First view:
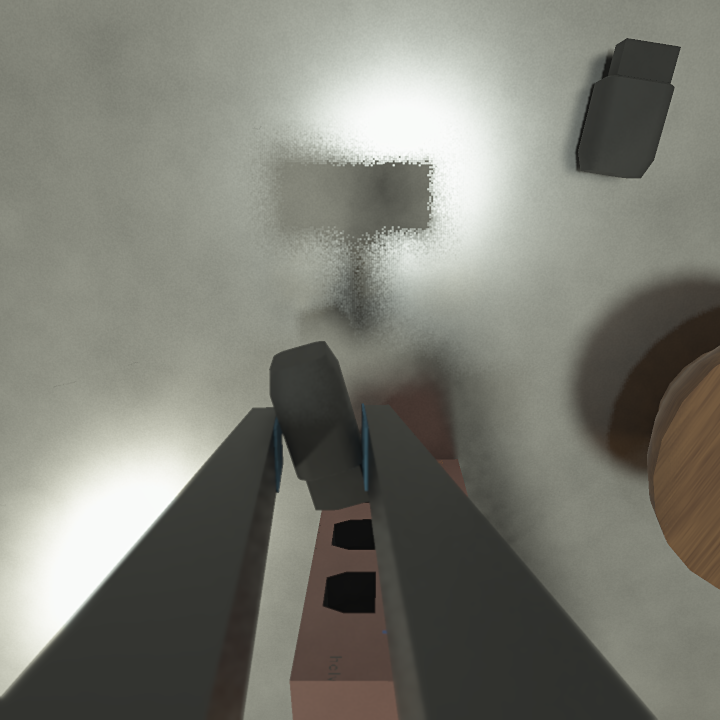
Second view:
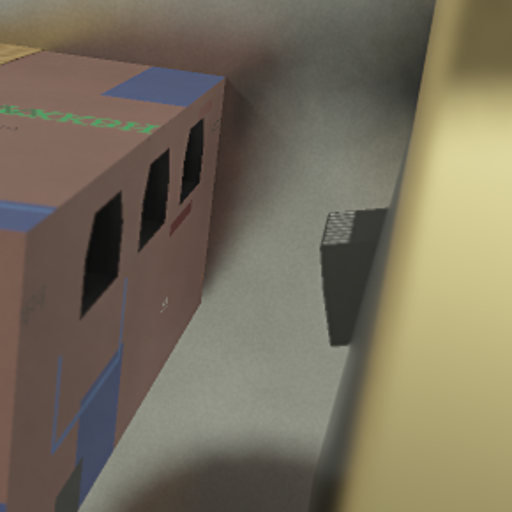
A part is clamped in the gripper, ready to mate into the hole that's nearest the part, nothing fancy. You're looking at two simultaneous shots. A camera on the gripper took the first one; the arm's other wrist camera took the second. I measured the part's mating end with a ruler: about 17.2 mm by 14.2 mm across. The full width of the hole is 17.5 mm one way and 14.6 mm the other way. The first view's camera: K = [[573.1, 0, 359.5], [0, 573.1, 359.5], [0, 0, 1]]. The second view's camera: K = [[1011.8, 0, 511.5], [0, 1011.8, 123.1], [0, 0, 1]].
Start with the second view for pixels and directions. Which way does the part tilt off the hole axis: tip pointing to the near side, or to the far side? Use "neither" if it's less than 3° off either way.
far side
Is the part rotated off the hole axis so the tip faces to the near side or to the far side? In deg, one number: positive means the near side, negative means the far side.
-5.3
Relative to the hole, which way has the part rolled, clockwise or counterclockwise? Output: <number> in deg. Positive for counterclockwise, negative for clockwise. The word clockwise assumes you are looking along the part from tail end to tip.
5.5
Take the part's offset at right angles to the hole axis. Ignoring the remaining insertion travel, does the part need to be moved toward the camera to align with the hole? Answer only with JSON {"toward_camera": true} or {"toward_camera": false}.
{"toward_camera": false}
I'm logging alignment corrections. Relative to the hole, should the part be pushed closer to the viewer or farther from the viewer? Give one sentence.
It should be pushed farther from the viewer.
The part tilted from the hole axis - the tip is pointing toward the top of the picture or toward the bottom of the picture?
down
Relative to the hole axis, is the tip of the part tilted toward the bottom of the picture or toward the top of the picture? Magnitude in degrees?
12.3° down
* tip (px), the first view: (342, 492)
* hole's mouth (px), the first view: (350, 591)
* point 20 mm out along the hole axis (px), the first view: (347, 529)
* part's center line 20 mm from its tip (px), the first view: (320, 425)
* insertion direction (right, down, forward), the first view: [0.03, 0.96, 0.29]
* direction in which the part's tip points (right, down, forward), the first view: [0.26, 0.92, 0.28]
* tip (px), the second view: (329, 274)
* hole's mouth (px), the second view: (104, 249)
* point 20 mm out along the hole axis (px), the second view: (246, 267)
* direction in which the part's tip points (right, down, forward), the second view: [-0.99, 0.09, -0.05]
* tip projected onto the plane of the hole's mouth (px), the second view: (102, 246)
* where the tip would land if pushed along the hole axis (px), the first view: (346, 593)
